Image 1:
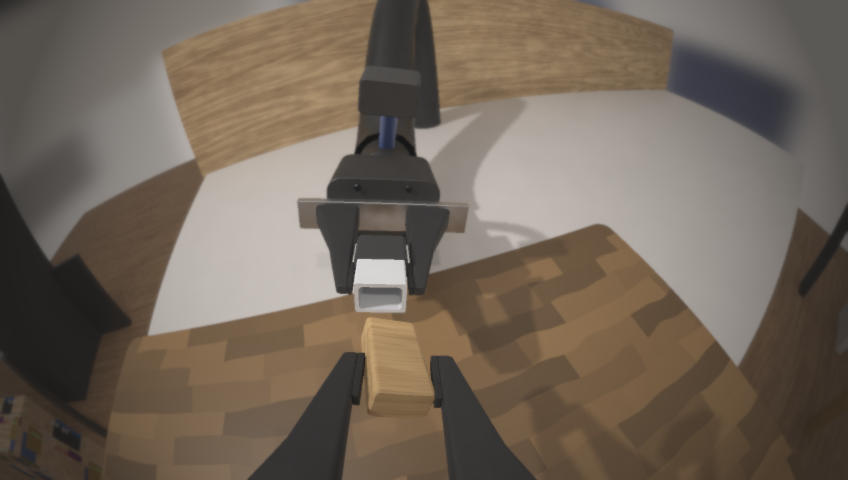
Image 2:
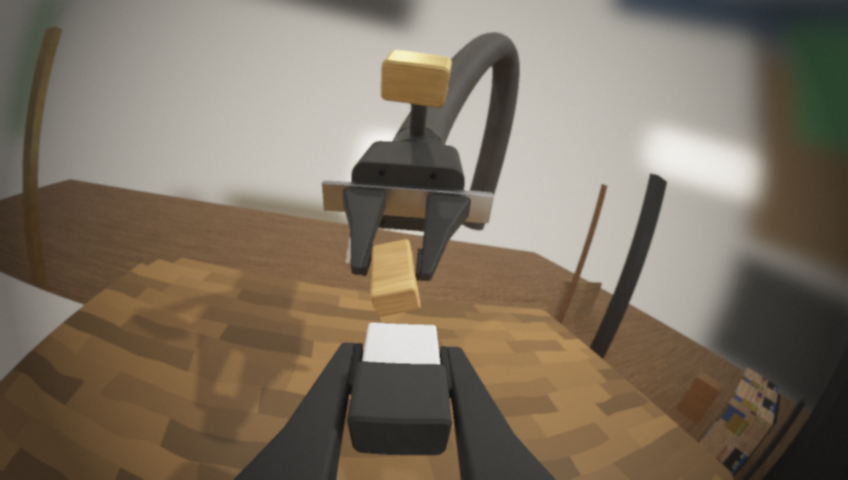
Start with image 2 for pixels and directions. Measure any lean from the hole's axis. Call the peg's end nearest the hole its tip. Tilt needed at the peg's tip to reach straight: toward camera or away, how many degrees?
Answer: Toward, 9.3°
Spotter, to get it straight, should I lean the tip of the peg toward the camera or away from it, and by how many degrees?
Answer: Toward the camera, 9.3°
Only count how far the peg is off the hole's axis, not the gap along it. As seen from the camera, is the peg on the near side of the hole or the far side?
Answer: near
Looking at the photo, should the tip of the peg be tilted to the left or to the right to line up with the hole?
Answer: To the left.
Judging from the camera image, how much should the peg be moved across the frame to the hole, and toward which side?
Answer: 3.0 mm toward the right
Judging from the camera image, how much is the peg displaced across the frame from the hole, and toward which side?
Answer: 3.0 mm toward the left
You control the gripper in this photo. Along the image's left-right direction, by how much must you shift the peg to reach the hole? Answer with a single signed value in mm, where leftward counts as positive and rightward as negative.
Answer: -3.0 mm
